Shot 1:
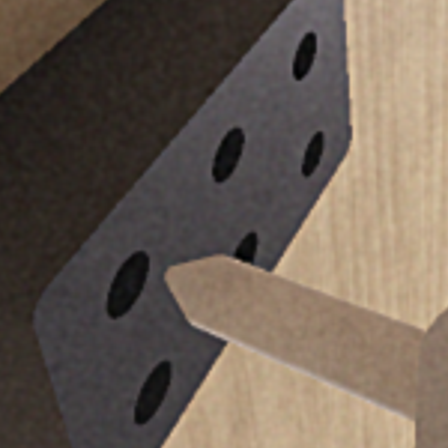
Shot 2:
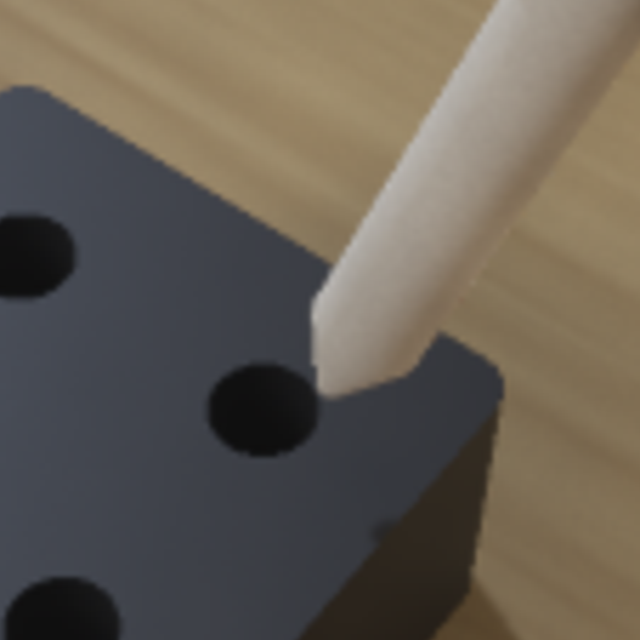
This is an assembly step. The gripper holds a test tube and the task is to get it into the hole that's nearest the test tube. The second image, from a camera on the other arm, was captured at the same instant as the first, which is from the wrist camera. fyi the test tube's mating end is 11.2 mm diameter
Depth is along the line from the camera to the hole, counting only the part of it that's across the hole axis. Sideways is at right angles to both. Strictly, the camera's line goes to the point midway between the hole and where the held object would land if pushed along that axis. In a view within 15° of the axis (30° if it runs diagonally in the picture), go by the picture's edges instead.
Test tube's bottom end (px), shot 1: (171, 274)
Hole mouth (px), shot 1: (128, 284)
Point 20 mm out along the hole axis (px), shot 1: (224, 321)
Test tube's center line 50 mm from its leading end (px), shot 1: (400, 367)
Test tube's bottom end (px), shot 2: (330, 386)
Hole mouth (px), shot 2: (263, 409)
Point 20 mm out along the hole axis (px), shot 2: (264, 286)
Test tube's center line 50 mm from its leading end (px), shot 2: (554, 45)
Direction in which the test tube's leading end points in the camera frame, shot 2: [-0.31, 0.42, 0.85]
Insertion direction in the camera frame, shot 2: [0.01, 0.47, 0.88]
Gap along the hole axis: 10.6 mm
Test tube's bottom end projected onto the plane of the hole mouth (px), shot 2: (326, 447)
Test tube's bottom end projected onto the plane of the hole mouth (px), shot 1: (120, 255)

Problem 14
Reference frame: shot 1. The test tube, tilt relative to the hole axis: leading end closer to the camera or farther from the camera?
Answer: Farther

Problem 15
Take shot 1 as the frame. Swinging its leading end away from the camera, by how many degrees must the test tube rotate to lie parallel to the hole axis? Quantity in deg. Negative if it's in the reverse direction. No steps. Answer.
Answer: -19

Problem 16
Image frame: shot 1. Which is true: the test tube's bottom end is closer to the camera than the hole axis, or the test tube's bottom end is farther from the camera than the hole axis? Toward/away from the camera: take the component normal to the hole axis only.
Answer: Closer

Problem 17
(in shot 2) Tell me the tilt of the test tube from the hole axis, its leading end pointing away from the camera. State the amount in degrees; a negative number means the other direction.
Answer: +1
